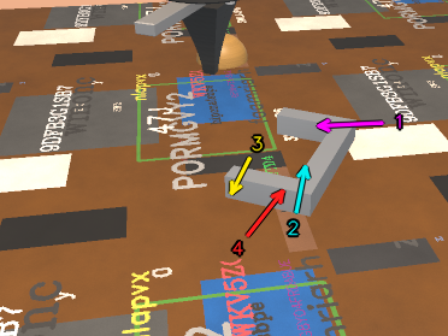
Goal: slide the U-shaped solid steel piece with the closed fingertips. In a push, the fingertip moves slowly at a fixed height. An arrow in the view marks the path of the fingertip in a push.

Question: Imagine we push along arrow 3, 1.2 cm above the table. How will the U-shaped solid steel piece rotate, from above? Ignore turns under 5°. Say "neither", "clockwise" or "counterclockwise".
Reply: counterclockwise
